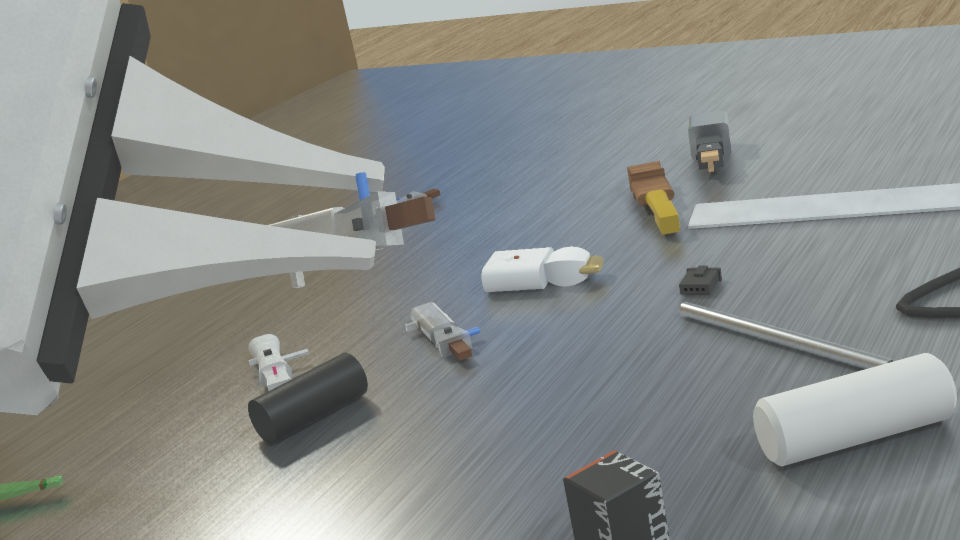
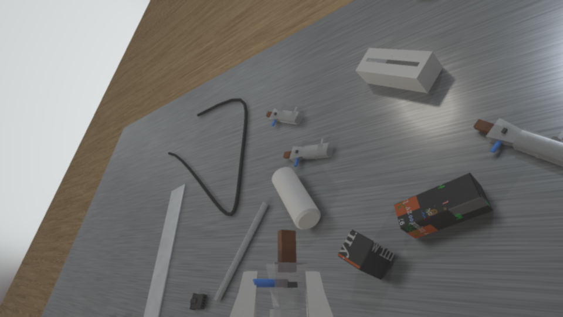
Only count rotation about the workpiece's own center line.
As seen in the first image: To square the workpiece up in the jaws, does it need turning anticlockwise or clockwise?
clockwise

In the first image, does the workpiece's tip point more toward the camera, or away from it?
toward
